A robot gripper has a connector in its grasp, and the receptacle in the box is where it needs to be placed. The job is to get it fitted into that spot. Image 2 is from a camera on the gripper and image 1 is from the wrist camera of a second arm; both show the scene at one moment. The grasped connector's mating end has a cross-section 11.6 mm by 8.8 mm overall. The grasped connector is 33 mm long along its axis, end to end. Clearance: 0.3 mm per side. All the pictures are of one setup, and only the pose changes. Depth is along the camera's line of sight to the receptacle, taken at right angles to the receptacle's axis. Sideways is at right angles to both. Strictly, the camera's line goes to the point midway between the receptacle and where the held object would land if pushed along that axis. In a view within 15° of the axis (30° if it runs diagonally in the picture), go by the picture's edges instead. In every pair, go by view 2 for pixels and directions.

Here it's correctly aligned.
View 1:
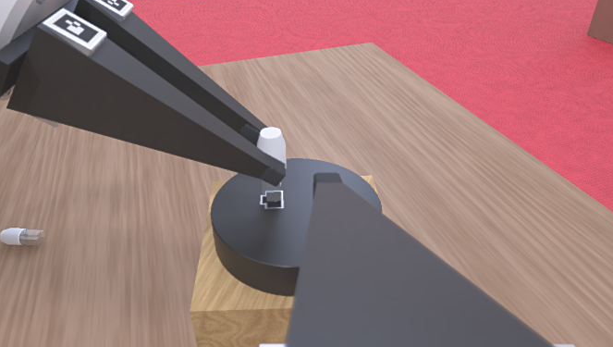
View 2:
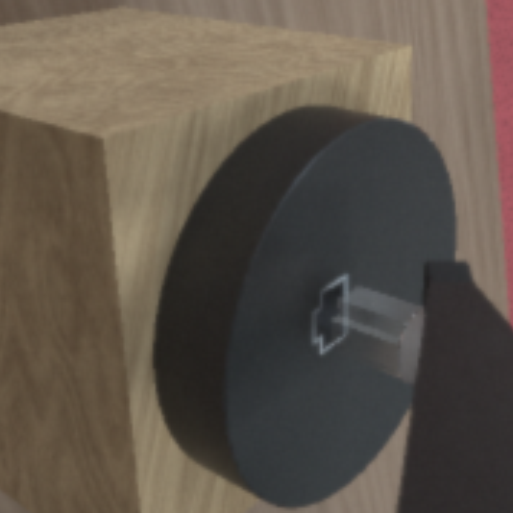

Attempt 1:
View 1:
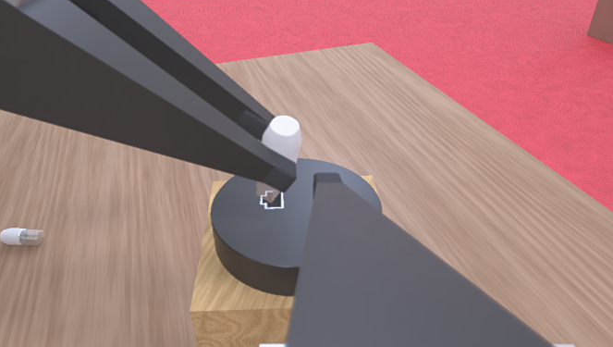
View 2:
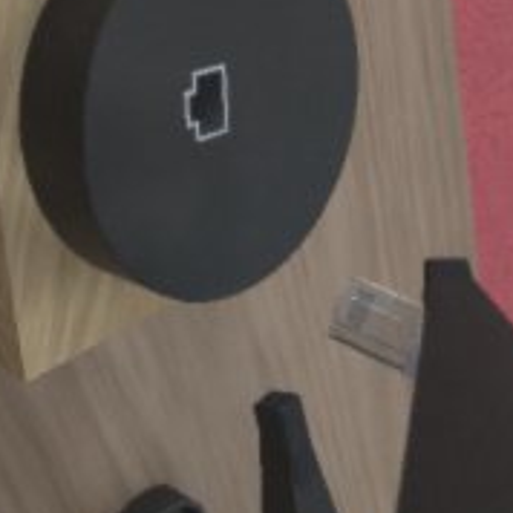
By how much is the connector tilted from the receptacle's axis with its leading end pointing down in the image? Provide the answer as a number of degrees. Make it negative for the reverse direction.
-7

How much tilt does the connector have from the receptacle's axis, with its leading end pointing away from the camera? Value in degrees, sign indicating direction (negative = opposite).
-15

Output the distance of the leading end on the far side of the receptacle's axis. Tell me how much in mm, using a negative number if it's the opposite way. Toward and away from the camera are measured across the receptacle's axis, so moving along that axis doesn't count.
16.4

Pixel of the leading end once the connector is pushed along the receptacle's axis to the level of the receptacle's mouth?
[221, 262]

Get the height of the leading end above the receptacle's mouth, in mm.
31.2

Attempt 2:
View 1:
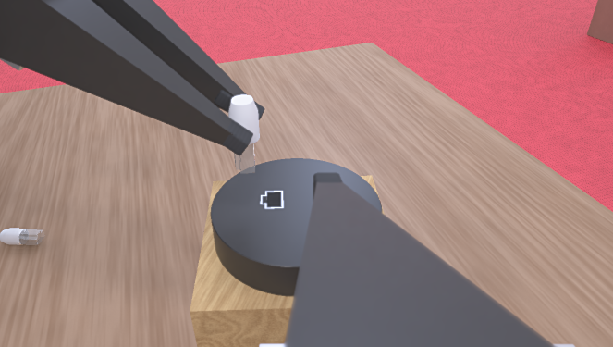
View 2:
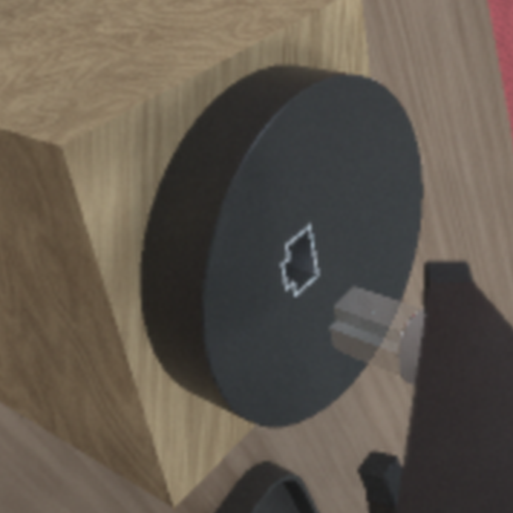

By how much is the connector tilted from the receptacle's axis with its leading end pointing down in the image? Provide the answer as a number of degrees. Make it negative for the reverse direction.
0

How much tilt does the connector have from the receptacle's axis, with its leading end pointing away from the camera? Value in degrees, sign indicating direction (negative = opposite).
0

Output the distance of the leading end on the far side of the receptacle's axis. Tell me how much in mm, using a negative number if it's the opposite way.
-7.7

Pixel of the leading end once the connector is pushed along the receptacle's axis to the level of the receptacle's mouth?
[269, 290]

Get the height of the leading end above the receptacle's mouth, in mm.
19.7

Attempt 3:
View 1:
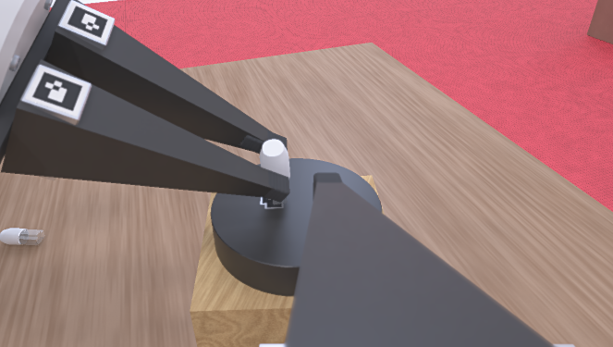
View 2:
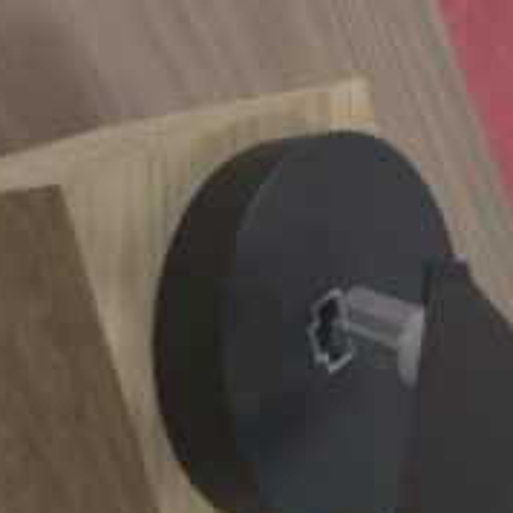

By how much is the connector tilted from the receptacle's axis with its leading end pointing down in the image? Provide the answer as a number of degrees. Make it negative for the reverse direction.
-16

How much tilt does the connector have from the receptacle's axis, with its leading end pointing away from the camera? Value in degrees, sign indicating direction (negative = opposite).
-5

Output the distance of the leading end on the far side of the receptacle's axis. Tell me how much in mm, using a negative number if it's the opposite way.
1.5

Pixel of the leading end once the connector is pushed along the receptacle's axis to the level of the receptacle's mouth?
[338, 319]

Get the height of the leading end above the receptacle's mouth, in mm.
2.1
